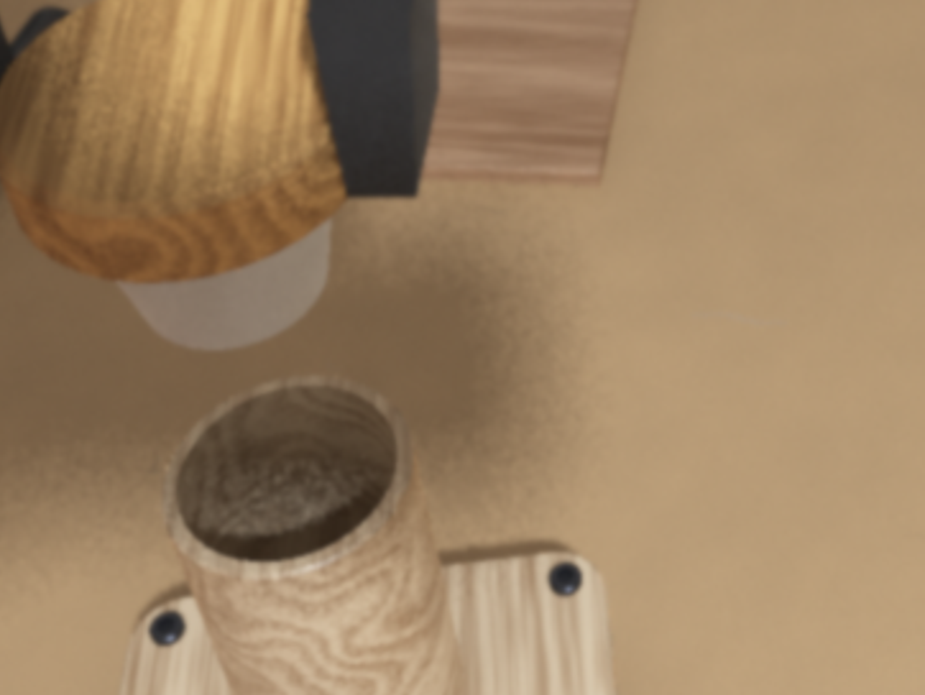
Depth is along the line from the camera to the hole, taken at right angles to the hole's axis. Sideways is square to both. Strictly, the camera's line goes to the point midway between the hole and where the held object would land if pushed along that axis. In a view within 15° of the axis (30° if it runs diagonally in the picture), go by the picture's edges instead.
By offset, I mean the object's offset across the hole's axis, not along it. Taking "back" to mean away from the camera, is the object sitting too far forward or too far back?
too far back
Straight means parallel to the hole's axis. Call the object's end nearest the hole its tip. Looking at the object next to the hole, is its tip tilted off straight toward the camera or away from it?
Its tip is tilted off away from the camera.
